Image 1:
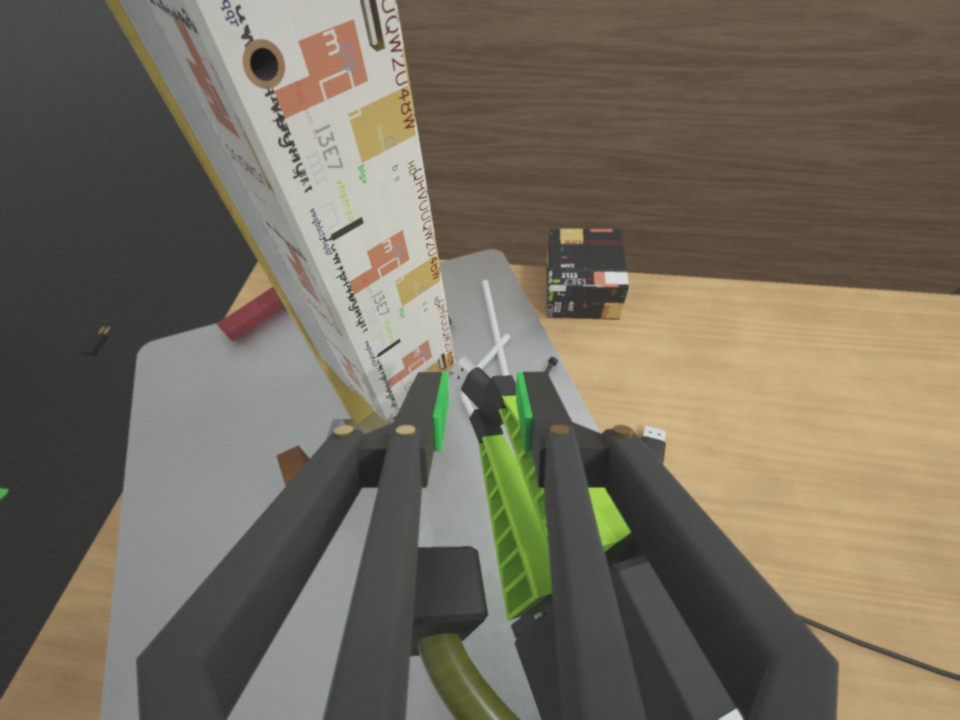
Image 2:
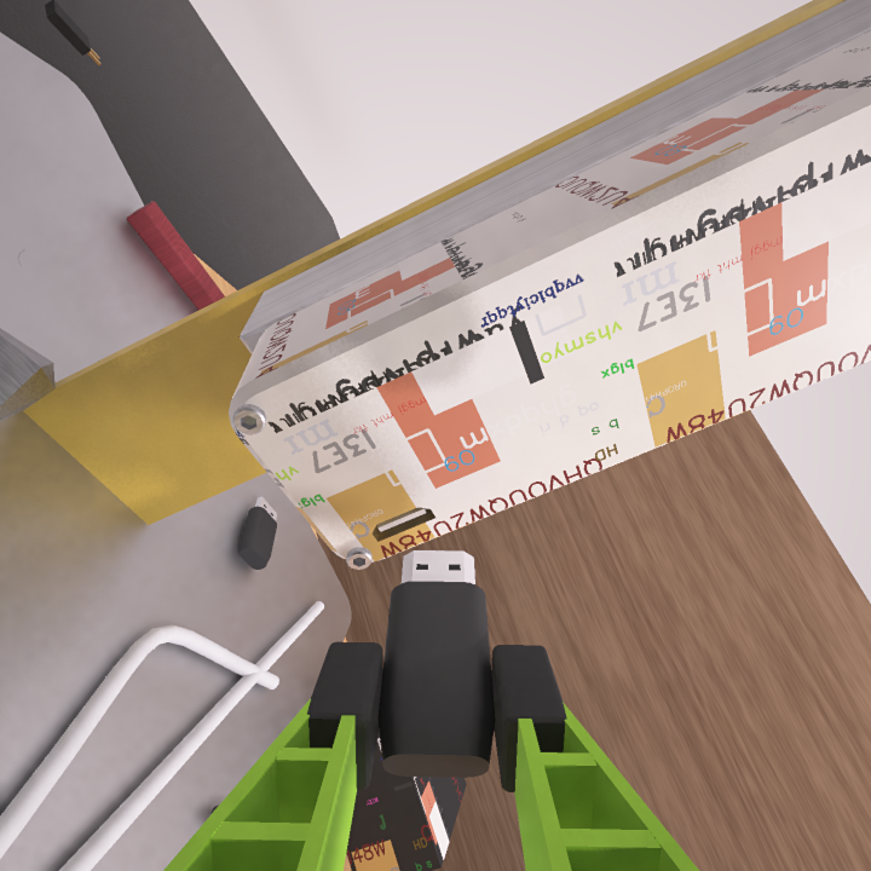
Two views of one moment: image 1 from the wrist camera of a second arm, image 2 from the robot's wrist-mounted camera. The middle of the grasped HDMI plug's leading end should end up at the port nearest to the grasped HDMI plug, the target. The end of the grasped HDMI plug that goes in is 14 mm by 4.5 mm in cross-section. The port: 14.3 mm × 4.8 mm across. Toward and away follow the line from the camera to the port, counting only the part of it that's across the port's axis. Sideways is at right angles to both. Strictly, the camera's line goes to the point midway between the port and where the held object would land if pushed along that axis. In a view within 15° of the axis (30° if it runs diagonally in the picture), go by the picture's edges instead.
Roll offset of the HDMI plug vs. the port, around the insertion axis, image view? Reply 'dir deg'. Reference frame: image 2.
cw 24

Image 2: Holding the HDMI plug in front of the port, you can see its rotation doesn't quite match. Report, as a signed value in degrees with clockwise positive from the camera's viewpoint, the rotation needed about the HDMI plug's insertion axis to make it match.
-24 degrees

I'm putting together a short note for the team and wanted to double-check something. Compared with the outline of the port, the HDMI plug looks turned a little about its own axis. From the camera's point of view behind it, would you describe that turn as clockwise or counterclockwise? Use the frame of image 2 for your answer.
Clockwise

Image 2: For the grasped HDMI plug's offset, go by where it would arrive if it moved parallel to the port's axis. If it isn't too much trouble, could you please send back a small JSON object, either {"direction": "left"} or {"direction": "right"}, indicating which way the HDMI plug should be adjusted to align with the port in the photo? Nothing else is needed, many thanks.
{"direction": "left"}

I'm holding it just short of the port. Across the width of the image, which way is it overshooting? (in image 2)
To the right.

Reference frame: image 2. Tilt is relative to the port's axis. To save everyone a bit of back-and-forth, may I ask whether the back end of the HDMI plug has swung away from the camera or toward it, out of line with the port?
Away

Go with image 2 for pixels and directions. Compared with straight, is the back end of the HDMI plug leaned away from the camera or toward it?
Away from the camera

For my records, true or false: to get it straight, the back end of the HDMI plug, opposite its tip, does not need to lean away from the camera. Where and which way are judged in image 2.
True

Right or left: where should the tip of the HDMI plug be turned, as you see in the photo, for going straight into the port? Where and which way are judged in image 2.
left

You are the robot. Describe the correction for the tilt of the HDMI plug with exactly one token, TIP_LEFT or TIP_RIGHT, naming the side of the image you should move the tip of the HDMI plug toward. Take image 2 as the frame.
TIP_LEFT
